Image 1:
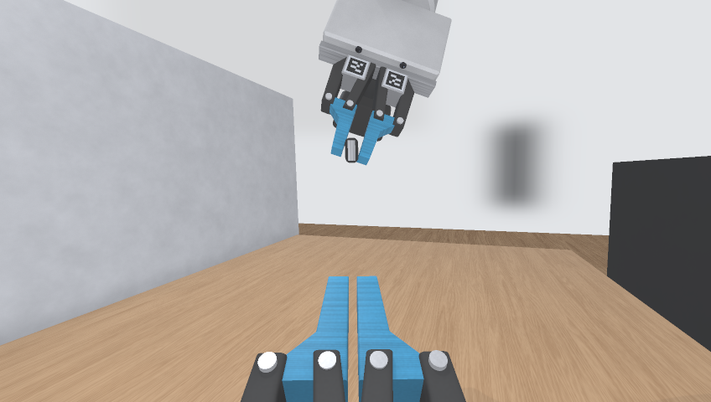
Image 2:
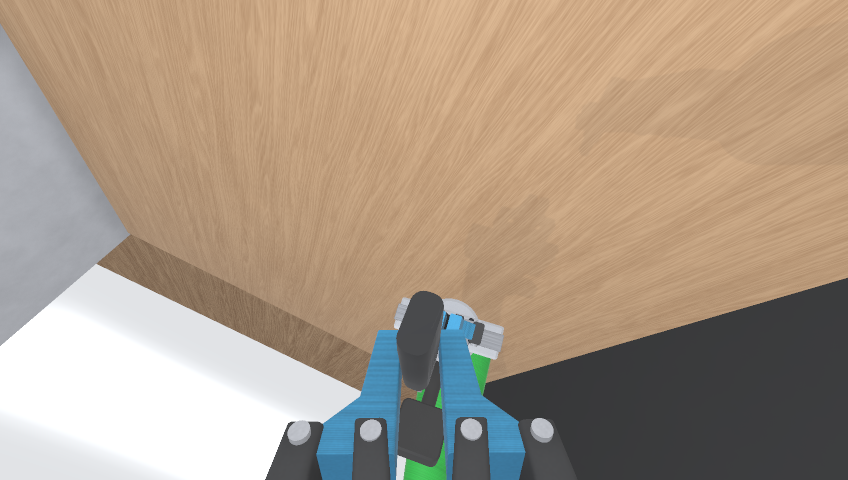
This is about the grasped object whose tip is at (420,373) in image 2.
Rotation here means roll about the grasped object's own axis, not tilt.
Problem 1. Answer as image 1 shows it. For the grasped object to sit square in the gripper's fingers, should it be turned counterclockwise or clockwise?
clockwise
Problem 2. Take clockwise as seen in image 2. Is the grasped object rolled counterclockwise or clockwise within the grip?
clockwise
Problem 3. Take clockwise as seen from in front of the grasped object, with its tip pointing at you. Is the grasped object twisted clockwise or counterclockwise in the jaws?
counterclockwise
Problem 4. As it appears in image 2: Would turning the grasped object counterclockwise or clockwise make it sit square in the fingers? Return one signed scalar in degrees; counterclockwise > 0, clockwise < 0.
+19
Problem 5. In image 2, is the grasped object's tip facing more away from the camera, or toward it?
away
